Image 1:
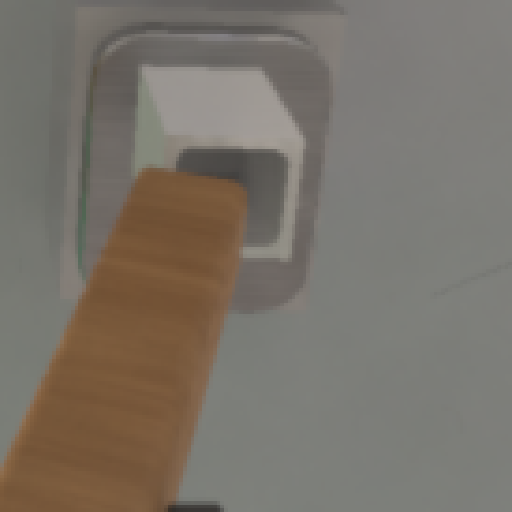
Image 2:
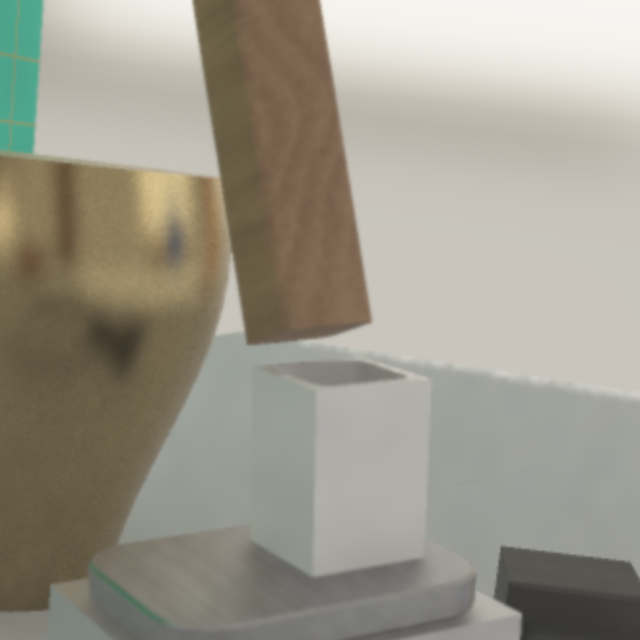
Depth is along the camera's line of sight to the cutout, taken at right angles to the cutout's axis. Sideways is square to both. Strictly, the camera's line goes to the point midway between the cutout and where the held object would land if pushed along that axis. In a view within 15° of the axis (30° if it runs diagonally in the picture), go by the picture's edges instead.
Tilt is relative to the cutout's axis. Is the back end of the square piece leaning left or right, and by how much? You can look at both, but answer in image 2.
Left, 10°

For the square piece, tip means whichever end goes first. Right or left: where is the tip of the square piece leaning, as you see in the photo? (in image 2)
right

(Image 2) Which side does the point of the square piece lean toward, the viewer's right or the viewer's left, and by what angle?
The viewer's right, 10°

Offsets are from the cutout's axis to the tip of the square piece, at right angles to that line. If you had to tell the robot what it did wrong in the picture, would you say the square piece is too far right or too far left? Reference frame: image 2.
I'd say it's too far left.

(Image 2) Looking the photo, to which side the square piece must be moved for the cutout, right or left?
Right

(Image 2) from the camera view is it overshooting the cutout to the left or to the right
to the left

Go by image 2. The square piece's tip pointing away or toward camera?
toward

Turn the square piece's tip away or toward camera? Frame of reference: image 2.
away

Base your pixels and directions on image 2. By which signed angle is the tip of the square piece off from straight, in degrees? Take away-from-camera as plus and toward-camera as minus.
-15°

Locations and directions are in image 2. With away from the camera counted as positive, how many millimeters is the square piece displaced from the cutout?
5.8 mm
